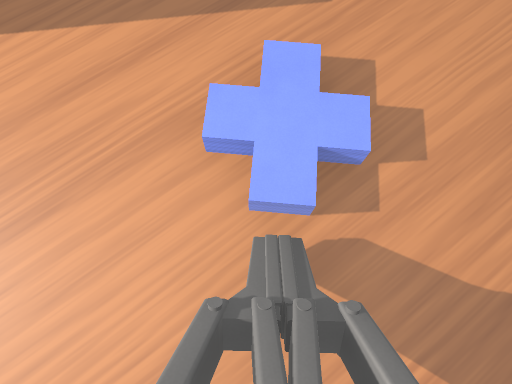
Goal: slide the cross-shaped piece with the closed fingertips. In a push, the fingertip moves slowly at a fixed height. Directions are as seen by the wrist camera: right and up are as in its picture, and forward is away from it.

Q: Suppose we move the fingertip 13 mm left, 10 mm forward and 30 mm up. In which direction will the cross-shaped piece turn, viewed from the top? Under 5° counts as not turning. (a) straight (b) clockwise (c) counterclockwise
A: b

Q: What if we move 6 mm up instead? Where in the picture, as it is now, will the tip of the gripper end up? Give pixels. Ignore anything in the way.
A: (276, 237)

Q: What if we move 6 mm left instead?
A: (262, 251)

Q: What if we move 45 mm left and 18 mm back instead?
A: (155, 259)

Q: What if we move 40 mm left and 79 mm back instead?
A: (91, 324)
